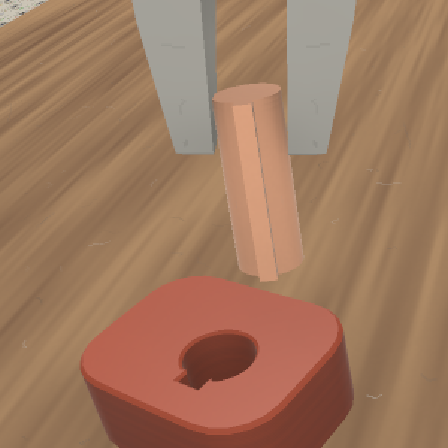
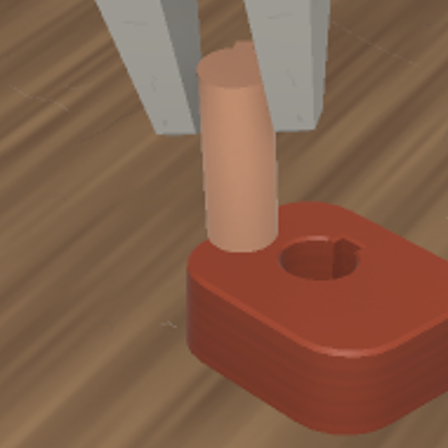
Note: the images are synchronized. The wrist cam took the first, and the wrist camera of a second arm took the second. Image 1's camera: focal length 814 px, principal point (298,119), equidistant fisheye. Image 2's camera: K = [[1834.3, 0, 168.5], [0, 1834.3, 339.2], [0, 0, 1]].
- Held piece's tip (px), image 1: (271,260)
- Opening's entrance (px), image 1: (218,354)
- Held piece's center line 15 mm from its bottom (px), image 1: (257,169)
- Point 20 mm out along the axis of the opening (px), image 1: (188,243)
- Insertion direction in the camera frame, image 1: [0.16, 0.91, 0.38]
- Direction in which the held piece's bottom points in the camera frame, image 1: [0.12, 0.95, 0.28]
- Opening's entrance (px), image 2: (318,257)
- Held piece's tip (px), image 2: (242,231)
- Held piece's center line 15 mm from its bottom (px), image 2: (238,142)
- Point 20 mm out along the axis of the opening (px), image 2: (324,136)
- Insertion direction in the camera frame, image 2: [0.00, 0.83, 0.56]
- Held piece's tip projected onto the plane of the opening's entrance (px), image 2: (241,285)
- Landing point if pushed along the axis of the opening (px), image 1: (281,308)
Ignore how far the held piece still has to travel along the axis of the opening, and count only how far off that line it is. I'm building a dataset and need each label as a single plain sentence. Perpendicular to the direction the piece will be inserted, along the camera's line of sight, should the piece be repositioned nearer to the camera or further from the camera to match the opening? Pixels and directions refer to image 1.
It should be repositioned nearer to the camera.
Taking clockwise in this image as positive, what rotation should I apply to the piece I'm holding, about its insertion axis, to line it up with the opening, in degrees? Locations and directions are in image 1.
+34°
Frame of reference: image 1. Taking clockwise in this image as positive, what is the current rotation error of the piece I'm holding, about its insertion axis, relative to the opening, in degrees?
-34°
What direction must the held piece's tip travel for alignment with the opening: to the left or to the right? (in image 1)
Left
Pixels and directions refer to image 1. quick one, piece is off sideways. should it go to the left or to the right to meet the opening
to the left
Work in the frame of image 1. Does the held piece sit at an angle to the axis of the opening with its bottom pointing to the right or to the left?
Left
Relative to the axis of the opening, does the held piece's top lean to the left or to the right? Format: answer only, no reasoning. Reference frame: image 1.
Right
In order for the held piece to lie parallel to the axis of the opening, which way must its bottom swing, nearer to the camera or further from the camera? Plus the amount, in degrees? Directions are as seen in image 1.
6° further
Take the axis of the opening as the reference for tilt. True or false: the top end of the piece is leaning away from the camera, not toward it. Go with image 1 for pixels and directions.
True
